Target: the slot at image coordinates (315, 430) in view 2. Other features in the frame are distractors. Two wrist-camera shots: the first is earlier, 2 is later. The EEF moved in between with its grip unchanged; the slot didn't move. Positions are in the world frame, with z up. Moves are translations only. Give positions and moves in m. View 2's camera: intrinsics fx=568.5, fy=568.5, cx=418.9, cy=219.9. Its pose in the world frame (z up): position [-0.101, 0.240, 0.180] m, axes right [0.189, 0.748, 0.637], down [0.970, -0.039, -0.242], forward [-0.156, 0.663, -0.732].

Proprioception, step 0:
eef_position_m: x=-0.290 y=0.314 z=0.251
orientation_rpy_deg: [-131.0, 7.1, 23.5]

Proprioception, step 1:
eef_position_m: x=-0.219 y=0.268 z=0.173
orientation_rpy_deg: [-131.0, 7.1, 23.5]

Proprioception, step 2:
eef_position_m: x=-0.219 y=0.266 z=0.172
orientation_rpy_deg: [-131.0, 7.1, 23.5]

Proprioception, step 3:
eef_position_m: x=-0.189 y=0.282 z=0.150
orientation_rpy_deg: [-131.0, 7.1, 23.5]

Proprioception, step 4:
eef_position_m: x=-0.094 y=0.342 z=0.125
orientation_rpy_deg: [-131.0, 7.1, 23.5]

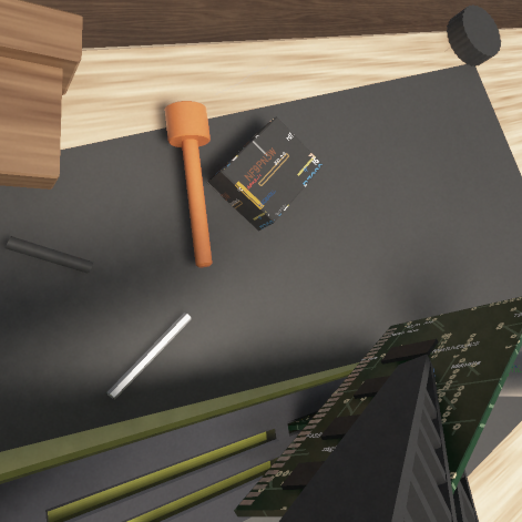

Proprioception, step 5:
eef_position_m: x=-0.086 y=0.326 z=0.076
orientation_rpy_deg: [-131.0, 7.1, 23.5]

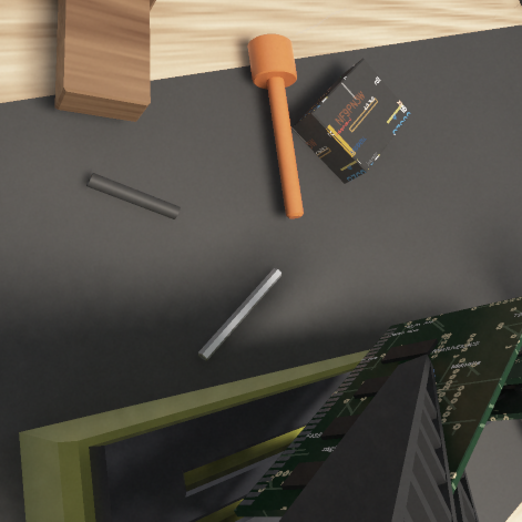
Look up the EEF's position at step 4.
x=-0.094 y=0.342 z=0.125

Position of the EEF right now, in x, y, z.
x=-0.086 y=0.326 z=0.076

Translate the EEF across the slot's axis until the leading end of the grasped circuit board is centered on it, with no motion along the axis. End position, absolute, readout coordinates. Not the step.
x=-0.080 y=0.323 z=0.077
